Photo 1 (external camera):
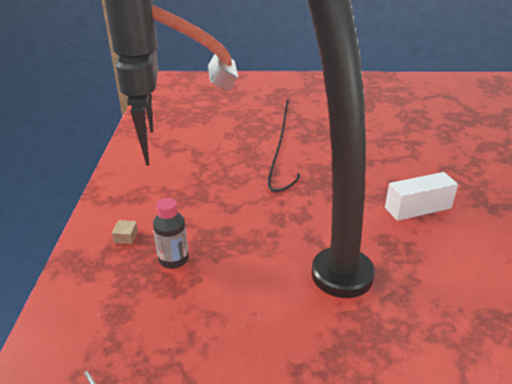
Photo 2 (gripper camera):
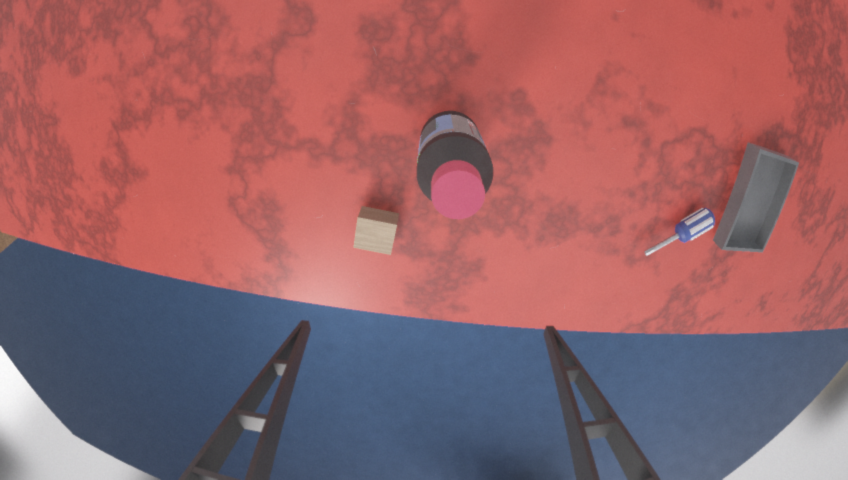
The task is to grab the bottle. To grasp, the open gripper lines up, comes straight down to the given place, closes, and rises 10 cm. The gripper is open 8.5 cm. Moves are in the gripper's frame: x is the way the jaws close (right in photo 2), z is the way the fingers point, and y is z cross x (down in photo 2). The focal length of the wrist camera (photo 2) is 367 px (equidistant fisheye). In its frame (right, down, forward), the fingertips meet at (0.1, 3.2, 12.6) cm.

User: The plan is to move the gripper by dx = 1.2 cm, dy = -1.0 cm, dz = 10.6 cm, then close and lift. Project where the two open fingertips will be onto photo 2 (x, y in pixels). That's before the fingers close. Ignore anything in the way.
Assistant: (377, 181) and (522, 185)

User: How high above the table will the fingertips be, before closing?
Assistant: 8.0 cm

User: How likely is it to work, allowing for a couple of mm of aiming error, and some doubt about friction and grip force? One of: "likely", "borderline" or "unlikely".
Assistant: likely

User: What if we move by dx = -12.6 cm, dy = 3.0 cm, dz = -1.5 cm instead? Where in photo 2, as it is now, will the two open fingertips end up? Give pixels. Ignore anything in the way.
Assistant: (101, 358) and (226, 391)

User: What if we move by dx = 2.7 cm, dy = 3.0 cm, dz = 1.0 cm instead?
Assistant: (390, 360) and (581, 358)

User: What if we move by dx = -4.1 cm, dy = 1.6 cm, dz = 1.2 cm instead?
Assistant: (238, 324) and (431, 337)
